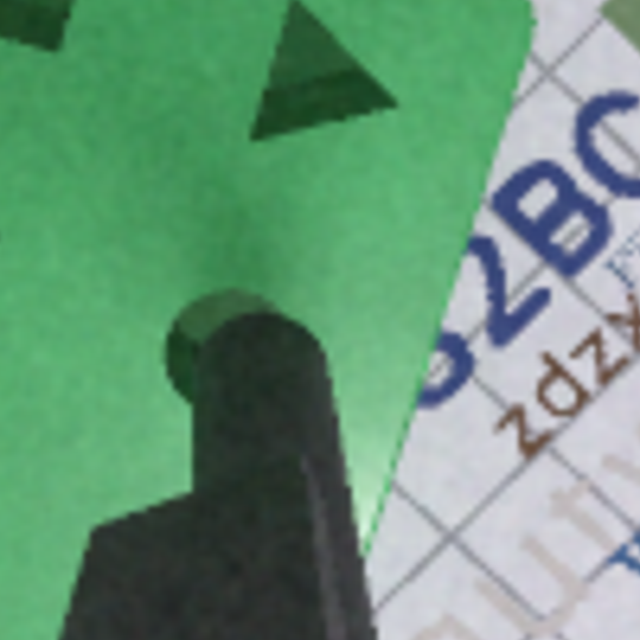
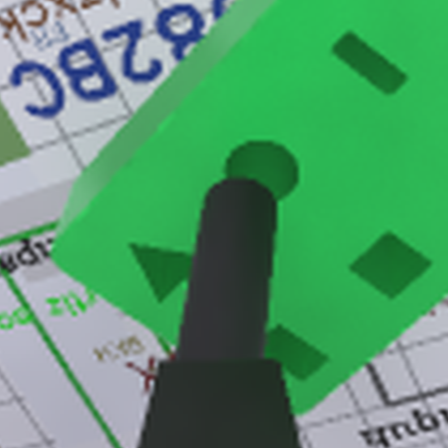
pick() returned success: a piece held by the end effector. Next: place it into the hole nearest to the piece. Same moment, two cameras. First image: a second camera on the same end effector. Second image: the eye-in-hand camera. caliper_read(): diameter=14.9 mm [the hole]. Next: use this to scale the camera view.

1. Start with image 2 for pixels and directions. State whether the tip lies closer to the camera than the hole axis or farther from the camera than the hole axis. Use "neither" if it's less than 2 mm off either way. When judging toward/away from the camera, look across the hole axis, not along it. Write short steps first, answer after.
Image 2: tip at (240, 209), hole at (261, 172)
Image 1: tip at (261, 377), hole at (231, 354)
Let g be the gap along the axis, d the offset away from image 2's camera, and s the offset to the right in image 2
s ≈ -3.3 mm
In image 2 it looks 7.4 mm out along the axis: 0.53 g + 0.85 d + 0.01 s = 7.4
In image 1 it looks 2.6 mm out along the axis: 0.32 g - 0.92 d + 0.23 s = 2.6
Solving: g = 12.8 mm, d = 0.8 mm
Answer: neither
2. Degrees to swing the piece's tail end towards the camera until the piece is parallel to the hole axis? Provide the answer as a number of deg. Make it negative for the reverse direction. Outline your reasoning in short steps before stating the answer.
If it were straight, the piece would be seen about 34° from end-on
It's seen about 34° from end-on
Its tail end leans 34 - 34 = 0°
Answer: 0
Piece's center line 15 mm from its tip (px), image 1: (265, 428)
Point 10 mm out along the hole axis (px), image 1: (232, 385)
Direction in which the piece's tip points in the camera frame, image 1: [-0.03, -0.19, 0.98]
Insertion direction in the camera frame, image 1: [-0.03, -0.19, 0.98]
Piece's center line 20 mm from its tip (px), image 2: (231, 272)
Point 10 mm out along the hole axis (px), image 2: (258, 200)
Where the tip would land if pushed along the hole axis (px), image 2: (245, 173)
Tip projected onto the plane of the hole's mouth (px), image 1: (257, 339)
